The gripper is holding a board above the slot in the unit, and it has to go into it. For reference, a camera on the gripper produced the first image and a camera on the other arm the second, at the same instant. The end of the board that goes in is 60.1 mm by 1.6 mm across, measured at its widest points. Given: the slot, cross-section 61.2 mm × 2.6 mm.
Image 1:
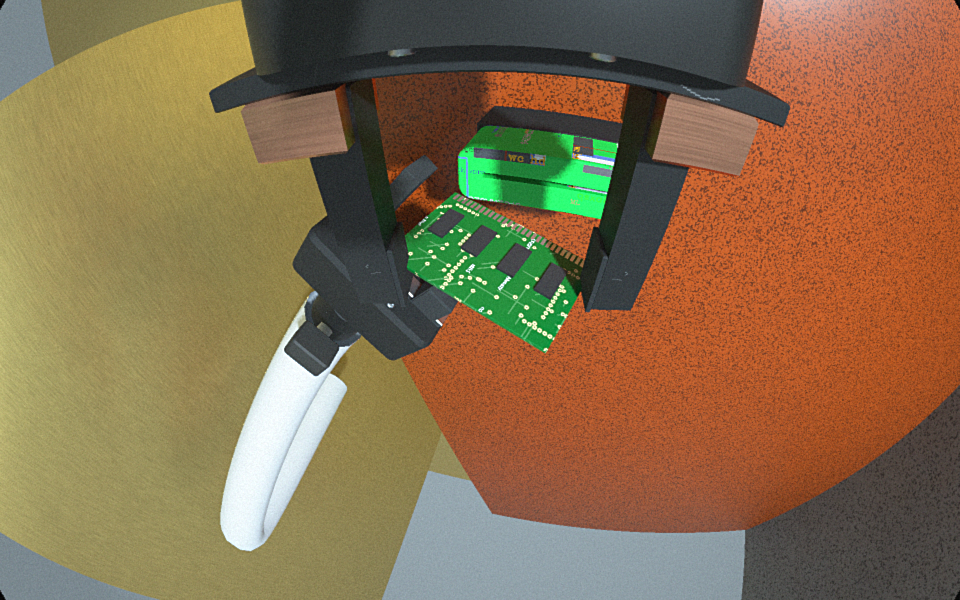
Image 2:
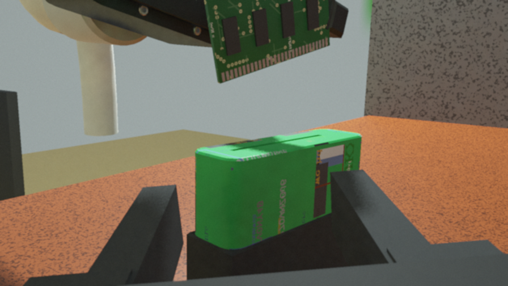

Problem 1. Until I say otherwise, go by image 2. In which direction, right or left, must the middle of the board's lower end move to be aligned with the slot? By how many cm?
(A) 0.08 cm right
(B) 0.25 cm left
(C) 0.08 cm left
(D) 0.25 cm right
D
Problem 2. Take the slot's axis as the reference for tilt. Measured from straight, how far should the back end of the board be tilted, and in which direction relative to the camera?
17.3°, away from the camera
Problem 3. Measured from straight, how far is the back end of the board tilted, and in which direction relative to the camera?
17.3°, toward the camera
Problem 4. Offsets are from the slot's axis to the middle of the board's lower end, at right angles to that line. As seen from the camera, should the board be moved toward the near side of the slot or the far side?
far
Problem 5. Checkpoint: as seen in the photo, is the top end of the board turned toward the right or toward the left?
left
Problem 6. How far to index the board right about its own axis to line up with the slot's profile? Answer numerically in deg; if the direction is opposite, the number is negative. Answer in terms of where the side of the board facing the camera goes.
10.1
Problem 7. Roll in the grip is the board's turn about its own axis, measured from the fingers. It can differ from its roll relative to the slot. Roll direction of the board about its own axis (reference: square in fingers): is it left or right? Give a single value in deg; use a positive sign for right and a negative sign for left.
-8.1
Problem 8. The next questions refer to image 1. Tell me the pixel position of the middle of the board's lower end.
[522, 227]
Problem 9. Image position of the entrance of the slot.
[549, 183]
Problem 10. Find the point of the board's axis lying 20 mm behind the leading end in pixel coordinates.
[494, 259]
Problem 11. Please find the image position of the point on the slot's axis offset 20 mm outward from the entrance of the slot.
[544, 205]
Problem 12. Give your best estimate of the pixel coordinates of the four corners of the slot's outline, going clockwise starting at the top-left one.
[482, 172], [616, 193], [615, 198], [482, 177]
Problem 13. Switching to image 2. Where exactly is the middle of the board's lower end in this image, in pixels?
[278, 63]
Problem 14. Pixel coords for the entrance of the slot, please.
[281, 141]
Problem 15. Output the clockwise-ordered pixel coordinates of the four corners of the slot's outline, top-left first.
[229, 149], [318, 134], [322, 135], [233, 150]
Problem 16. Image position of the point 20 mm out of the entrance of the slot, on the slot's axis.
[282, 97]
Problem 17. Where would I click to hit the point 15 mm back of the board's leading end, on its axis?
[274, 27]
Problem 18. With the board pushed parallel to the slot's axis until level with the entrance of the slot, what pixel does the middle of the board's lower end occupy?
[275, 144]
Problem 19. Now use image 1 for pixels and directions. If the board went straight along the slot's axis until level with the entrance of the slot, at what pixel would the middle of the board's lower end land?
[534, 185]
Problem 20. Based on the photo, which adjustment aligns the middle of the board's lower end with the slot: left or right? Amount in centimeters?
Right, 0.60 cm
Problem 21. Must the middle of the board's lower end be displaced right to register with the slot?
Yes
